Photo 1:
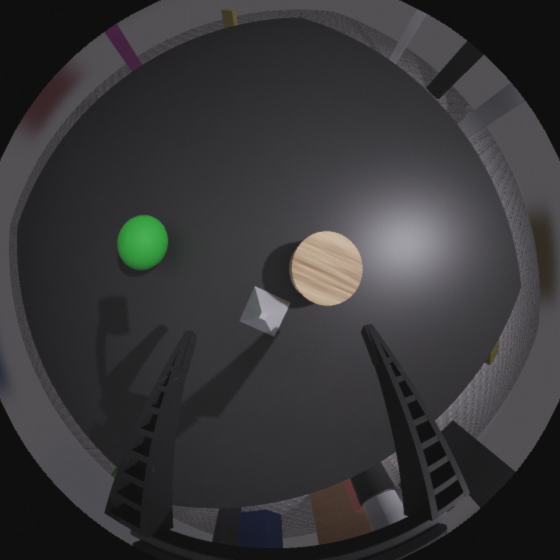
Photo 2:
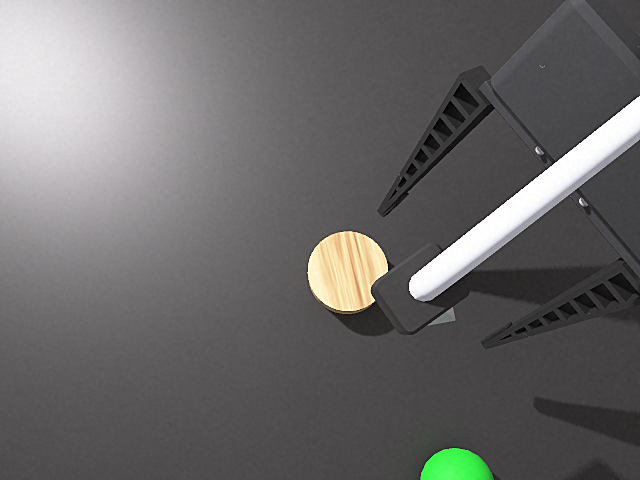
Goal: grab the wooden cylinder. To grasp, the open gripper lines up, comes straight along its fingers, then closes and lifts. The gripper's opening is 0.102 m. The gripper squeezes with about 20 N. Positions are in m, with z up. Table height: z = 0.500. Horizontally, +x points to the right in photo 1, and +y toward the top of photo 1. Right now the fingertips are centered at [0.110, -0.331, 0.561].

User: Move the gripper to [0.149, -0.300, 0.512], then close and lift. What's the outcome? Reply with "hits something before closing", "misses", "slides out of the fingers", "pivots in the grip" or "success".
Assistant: success

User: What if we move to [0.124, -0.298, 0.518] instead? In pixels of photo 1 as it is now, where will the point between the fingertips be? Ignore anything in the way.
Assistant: [295, 275]

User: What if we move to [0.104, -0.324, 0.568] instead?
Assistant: [268, 326]

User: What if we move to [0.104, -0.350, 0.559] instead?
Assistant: [269, 362]

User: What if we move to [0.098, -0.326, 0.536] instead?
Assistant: [261, 316]

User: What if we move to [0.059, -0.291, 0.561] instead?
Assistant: [193, 265]

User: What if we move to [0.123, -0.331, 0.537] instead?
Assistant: [297, 323]

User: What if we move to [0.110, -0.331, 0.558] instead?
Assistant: [279, 333]
